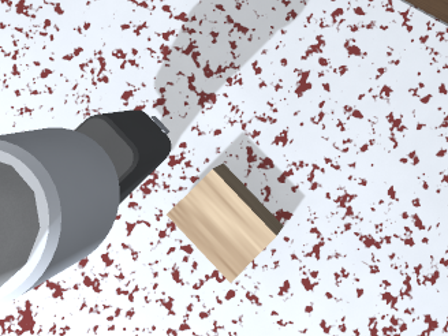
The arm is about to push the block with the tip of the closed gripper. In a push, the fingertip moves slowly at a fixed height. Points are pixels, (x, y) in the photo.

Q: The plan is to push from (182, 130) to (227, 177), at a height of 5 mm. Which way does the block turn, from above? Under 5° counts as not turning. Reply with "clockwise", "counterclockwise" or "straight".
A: clockwise
